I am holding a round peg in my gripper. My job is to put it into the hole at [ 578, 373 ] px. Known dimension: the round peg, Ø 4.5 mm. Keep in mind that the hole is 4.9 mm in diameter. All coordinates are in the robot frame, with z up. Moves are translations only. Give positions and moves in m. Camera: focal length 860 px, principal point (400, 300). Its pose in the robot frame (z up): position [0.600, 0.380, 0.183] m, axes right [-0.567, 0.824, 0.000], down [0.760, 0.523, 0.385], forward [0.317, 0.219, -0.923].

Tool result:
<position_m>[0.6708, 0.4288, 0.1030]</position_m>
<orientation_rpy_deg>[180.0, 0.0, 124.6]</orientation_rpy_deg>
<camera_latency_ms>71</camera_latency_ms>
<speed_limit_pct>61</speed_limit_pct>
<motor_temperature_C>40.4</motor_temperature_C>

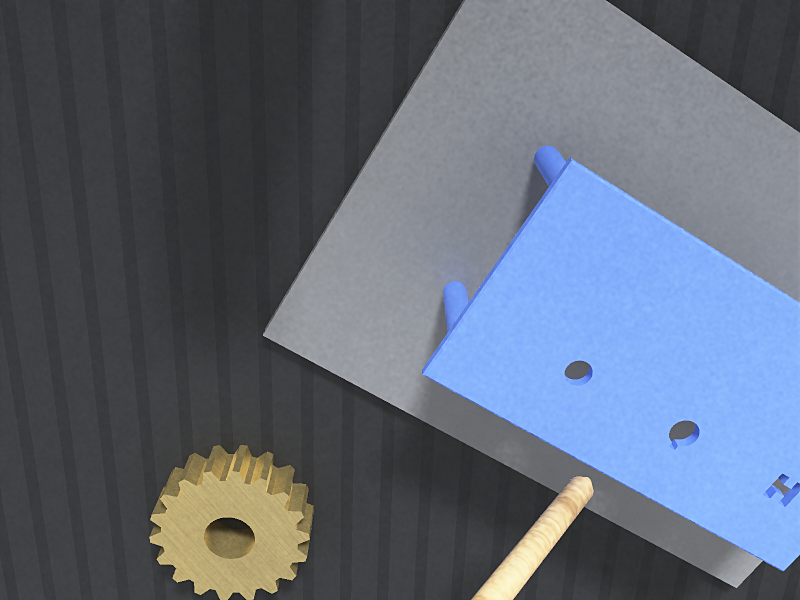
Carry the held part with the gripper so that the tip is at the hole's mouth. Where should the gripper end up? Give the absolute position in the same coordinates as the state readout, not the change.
[0.6571, 0.4174, 0.0966]
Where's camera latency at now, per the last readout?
71 ms
